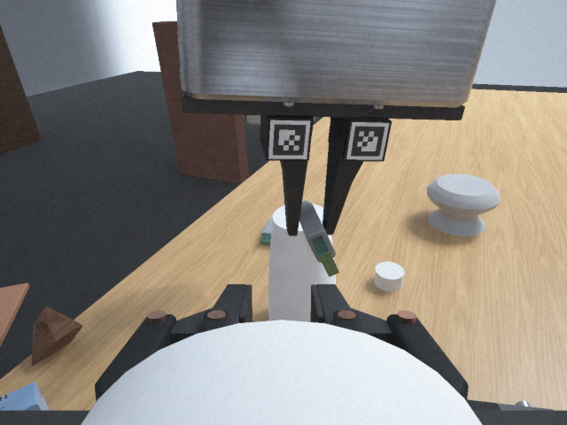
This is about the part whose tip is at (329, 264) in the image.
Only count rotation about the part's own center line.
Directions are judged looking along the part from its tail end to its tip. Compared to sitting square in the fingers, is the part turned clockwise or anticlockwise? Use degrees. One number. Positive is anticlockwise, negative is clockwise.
-28
